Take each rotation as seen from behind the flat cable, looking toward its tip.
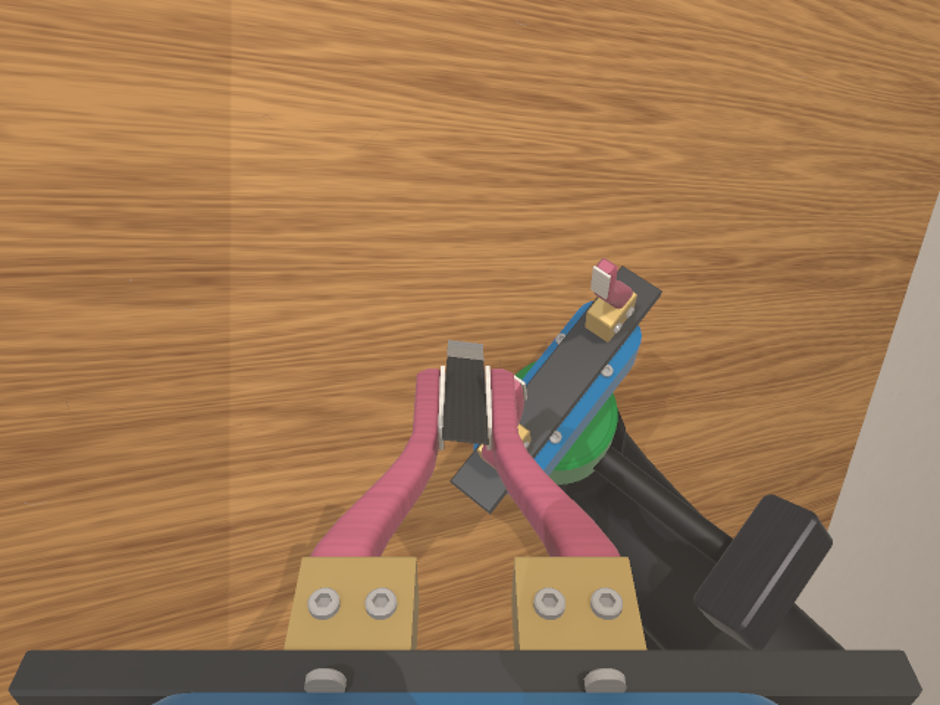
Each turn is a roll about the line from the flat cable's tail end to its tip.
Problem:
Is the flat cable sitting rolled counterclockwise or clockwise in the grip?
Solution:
Clockwise
